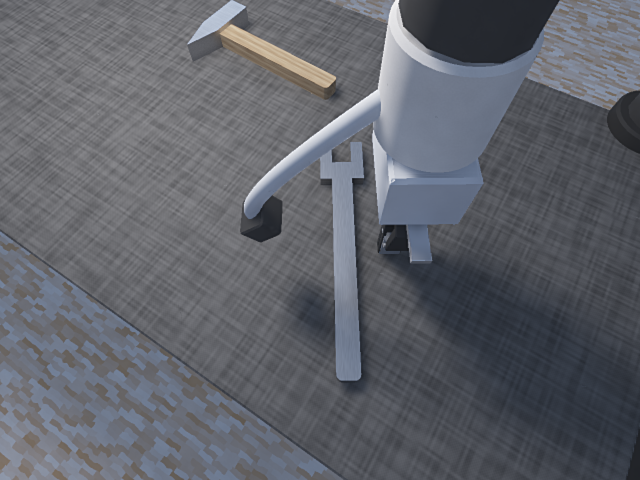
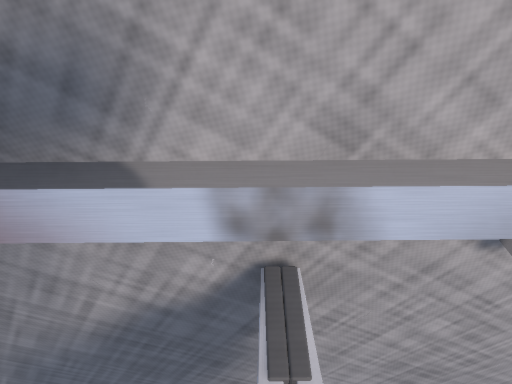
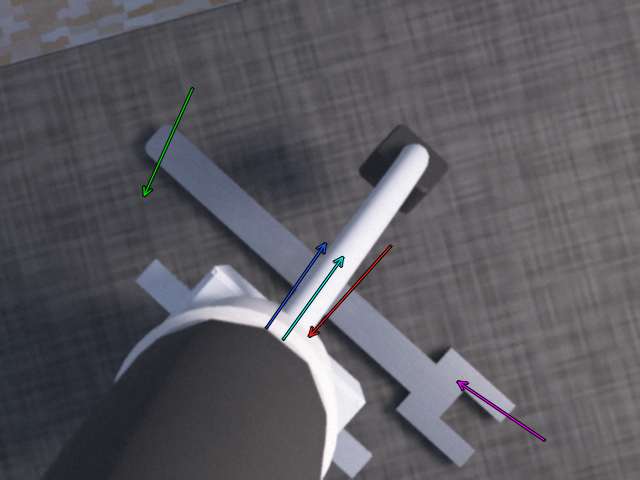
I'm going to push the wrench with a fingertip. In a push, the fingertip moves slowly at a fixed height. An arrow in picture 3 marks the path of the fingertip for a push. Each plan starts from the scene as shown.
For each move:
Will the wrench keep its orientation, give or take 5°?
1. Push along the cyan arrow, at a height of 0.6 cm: No.
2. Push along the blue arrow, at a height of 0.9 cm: No.
